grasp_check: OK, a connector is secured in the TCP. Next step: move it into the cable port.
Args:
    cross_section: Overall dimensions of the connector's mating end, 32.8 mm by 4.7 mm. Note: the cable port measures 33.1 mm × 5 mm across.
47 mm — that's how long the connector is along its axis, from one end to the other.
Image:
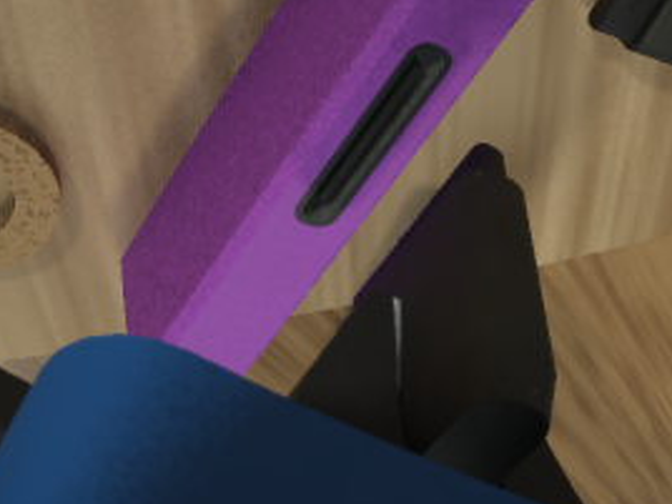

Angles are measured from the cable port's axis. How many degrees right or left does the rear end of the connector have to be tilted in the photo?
12° right.
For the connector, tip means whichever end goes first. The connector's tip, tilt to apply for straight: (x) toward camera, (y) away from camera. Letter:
x
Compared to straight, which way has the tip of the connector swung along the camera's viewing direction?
Away from the camera
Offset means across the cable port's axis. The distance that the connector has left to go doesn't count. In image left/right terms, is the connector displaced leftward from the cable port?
No
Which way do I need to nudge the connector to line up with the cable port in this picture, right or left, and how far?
Left, 2.3 mm
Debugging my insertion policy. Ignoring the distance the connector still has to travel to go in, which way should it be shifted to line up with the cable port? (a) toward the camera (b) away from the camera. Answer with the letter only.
a
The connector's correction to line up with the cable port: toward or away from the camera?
Toward
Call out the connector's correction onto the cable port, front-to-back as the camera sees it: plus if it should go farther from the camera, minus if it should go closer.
-6.5 mm
